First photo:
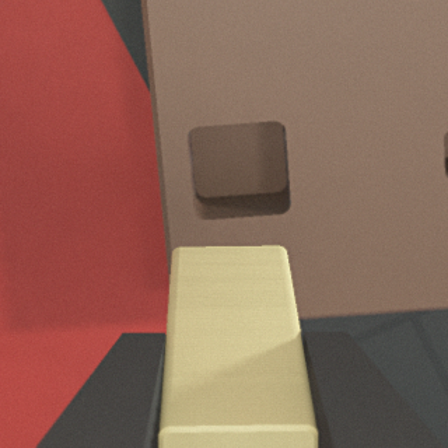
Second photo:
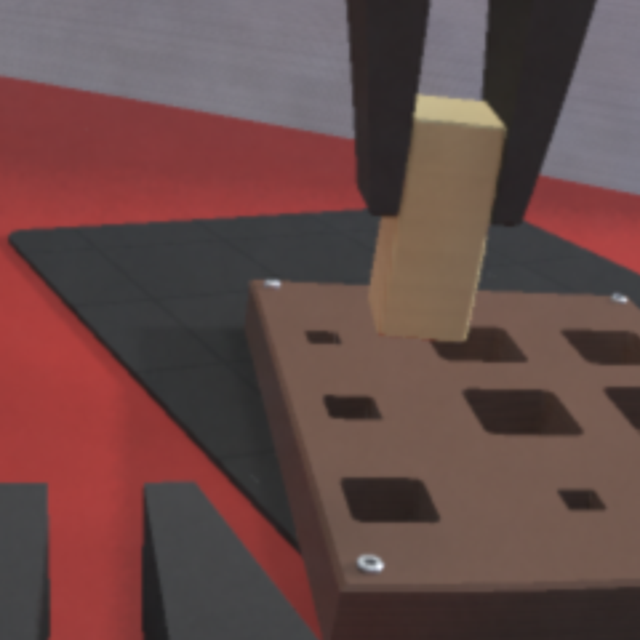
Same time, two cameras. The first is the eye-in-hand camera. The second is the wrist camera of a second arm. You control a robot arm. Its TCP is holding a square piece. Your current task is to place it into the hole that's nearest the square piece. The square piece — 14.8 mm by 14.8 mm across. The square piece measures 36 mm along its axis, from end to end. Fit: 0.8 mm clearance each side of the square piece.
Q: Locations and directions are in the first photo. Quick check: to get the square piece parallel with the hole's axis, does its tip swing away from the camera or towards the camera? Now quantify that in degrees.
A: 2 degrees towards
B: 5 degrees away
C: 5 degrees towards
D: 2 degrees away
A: B
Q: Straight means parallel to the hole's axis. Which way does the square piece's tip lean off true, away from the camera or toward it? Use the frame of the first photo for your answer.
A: Toward
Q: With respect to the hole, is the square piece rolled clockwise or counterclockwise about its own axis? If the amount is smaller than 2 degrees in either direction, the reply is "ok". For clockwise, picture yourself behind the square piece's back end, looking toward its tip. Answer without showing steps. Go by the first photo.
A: Clockwise
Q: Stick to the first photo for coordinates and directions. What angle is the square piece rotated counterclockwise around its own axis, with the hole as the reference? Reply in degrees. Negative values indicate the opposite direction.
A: -4
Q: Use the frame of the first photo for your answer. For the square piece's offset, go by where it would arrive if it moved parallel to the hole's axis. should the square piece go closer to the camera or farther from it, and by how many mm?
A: closer to the camera, 4.8 mm
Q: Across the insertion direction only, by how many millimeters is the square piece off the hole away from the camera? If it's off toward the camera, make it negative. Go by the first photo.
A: +4.8 mm
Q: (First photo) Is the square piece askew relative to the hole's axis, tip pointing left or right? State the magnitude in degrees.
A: Left, 1 degree
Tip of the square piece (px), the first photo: (229, 296)
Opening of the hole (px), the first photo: (239, 171)
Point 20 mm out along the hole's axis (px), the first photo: (242, 214)
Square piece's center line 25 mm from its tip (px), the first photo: (235, 419)
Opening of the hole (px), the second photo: (389, 499)
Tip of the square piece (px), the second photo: (415, 319)
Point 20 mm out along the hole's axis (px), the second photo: (407, 400)
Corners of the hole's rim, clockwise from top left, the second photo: (337, 476), (422, 478), (443, 523), (353, 522)
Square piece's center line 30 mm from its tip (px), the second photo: (445, 146)
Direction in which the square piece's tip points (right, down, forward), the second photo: [-0.06, 0.94, 0.33]
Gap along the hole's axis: 36.9 mm
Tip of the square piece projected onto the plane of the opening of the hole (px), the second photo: (381, 512)
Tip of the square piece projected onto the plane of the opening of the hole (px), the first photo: (227, 198)
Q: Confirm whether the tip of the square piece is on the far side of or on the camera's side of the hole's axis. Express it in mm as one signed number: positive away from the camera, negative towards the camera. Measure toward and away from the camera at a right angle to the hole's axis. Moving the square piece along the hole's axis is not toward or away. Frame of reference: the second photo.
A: -5.2
